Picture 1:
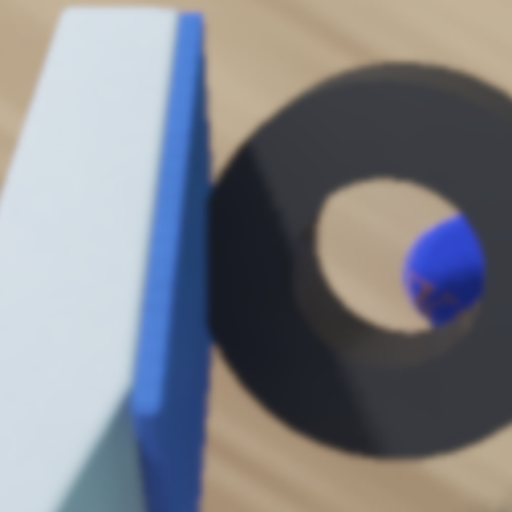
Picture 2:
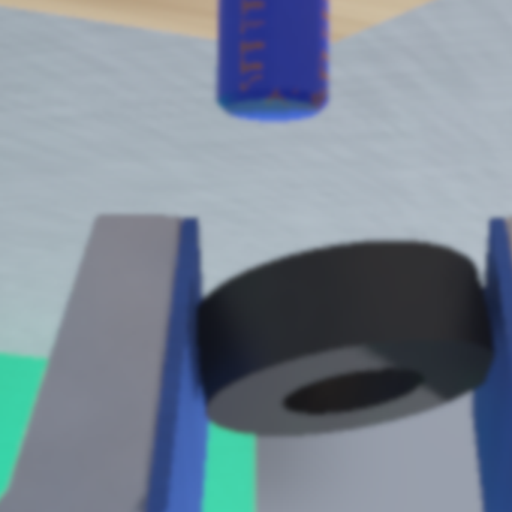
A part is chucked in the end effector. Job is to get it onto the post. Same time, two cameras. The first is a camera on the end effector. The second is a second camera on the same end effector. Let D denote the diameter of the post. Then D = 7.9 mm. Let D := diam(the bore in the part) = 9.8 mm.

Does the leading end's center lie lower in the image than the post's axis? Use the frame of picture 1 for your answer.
no

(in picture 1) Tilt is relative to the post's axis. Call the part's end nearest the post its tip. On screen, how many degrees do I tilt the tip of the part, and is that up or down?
14°, down

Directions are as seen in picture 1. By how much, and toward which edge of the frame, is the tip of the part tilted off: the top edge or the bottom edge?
14° toward the top edge

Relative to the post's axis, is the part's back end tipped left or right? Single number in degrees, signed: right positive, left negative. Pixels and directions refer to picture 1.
-10

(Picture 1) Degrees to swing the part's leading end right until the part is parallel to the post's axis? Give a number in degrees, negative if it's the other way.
-10

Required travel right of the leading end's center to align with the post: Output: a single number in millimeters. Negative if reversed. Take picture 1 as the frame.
4.4

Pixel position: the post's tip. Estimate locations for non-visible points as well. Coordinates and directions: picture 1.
(475, 277)

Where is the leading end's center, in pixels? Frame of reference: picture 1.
(407, 243)

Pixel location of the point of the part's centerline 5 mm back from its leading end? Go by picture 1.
(393, 266)

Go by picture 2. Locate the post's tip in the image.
(272, 111)

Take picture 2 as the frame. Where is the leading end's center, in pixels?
(335, 296)

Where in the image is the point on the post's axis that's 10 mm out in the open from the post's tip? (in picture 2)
(271, 255)

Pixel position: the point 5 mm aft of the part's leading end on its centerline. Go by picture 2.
(348, 365)

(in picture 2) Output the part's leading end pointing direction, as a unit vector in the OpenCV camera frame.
[-0.17, -0.90, 0.40]

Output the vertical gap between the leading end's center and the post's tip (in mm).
12.6 mm

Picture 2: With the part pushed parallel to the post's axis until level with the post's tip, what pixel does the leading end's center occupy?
(335, 117)

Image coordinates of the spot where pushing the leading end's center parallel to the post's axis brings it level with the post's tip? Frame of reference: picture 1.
(403, 245)

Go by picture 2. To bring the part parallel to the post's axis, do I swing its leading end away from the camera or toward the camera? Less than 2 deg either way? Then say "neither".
toward

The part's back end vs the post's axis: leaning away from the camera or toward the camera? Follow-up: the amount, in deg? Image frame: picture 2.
toward, 14 deg
